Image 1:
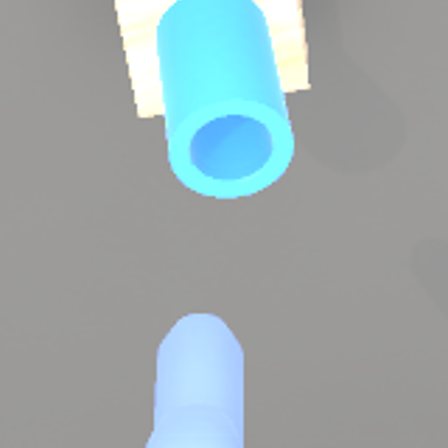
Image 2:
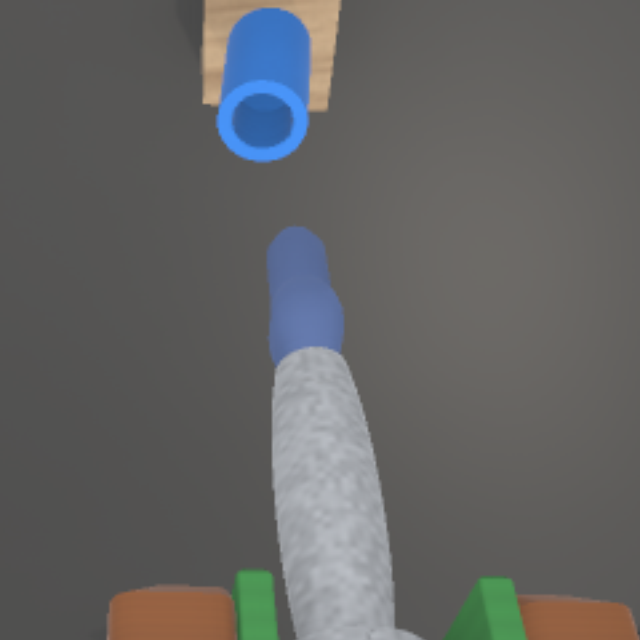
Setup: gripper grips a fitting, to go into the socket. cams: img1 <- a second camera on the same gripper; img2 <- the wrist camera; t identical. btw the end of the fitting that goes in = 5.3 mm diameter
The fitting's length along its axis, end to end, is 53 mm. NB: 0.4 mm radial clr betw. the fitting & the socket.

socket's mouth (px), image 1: [231, 149]
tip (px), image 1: [201, 333]
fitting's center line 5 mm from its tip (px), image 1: [199, 399]
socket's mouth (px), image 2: [262, 122]
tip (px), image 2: [293, 241]
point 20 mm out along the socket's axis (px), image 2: [250, 256]
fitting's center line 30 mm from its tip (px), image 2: [329, 508]
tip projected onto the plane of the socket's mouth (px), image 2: [300, 131]
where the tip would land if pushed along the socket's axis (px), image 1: [177, 150]
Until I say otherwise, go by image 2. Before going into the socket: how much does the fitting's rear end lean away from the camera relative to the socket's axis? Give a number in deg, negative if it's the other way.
0
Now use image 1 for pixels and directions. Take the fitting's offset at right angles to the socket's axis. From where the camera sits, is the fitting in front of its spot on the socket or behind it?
in front
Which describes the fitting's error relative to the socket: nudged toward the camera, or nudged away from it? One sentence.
It's nudged toward the camera.
